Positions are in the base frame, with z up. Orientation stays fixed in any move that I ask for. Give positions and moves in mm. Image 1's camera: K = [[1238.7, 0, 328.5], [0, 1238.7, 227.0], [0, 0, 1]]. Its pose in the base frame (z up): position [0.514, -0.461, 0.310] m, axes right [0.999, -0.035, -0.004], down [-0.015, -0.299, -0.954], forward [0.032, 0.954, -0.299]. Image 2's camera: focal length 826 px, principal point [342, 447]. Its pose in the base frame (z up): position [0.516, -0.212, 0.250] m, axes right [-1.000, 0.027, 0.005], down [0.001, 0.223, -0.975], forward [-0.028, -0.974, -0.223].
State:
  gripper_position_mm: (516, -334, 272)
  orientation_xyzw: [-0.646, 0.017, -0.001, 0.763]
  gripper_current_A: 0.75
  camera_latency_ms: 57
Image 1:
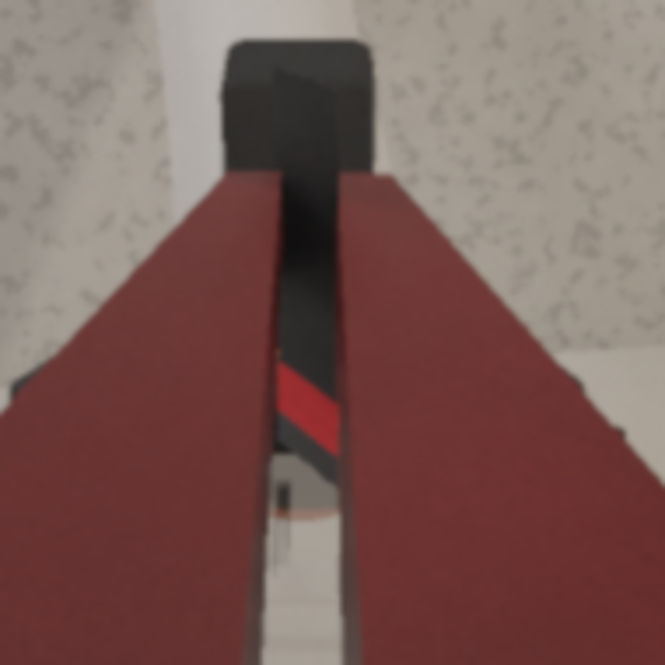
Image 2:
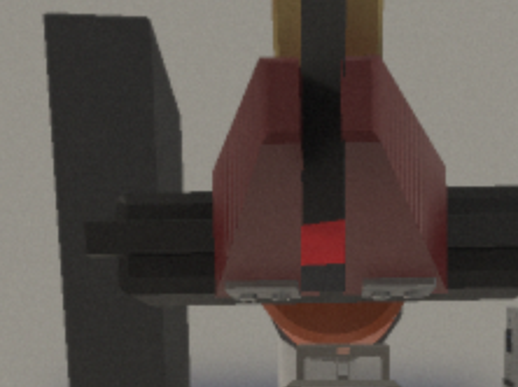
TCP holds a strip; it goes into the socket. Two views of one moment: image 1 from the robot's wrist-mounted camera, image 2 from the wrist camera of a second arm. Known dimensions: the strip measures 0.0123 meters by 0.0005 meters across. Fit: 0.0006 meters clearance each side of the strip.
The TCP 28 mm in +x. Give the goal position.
(544, -334, 272)
